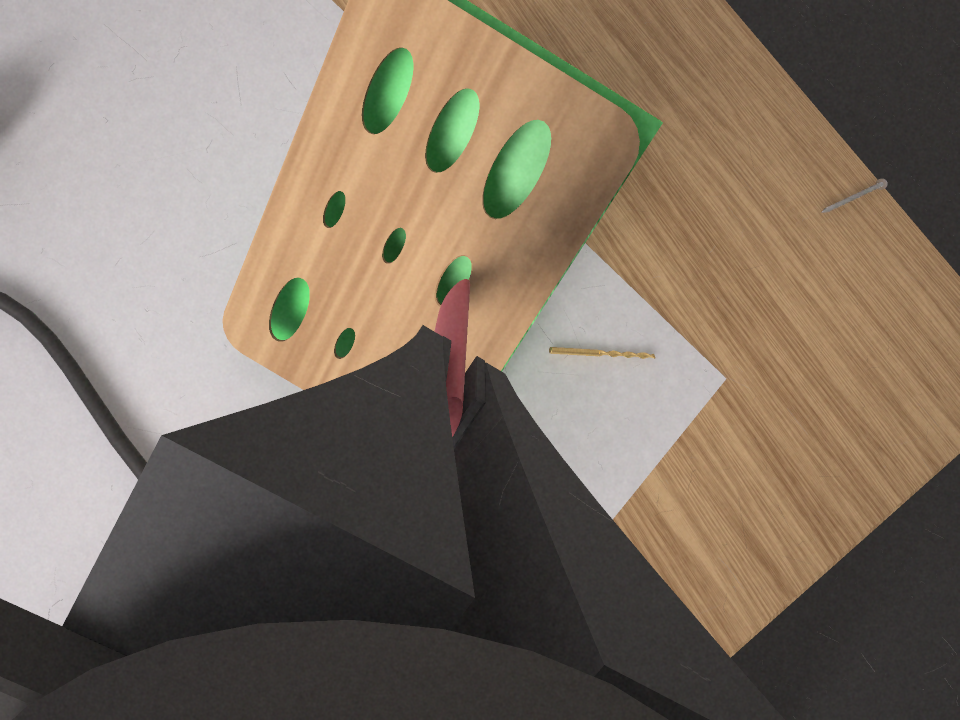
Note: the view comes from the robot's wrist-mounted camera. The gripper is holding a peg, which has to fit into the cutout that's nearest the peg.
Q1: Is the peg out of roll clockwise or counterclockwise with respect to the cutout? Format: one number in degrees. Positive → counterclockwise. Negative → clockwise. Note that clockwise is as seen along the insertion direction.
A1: -3
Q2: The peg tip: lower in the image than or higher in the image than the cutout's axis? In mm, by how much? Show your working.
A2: Tip at [453, 301], cutout at [453, 281]
Gap along the axis ≈ 11.3 mm
Pushed straight in, it lands at [461, 291]
Its miss has a component of 9.6 px toward the bottom of the picture
Scale that way ≈ 2.81 px/mm
Offset = 9.6 / 2.81 = 3.4 mm
Answer: 3.4 mm lower
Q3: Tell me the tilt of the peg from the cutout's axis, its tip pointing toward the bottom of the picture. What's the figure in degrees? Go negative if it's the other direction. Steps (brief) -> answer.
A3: Tip at [453, 301]
30 mm back along its center line: [450, 327]
If it were straight, that would be at [430, 332]
The difference has a component of 5.7 px toward the top of the picture
At about 3.28 px/mm, that's 5.7 / 3.28 = 1.7 mm
Its back end leans asin(1.7 / 30) = 3° that way, so its tip points toward the bottom of the picture
Answer: 3
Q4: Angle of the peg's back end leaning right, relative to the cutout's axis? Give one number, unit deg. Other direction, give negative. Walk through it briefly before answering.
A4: Tip at [453, 301]
30 mm back along its center line: [450, 327]
If it were straight, that would be at [430, 332]
The difference has a component of 19.2 px right
At about 3.39 px/mm, that's 19.2 / 3.39 = 5.7 mm
Its back end leans asin(5.7 / 30) = 11° that way, so its tip points left
Answer: 11
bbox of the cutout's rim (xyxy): [435, 256, 471, 306]
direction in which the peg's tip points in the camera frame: [0.00, -0.33, 0.94]
